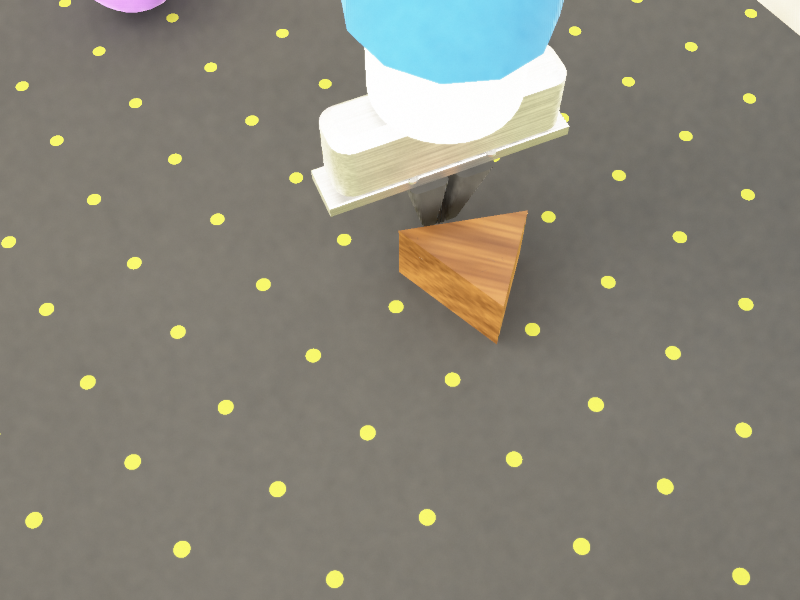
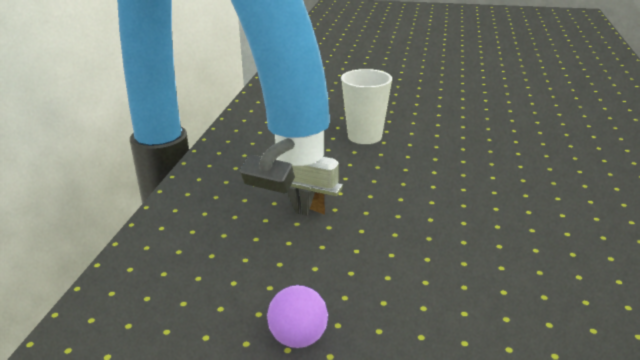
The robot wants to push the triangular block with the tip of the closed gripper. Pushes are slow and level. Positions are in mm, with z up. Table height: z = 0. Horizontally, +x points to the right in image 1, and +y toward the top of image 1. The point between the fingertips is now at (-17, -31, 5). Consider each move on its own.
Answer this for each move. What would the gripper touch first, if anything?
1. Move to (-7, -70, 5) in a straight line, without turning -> The triangular block
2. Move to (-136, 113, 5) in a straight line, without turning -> The ball
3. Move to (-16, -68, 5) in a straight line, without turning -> The triangular block
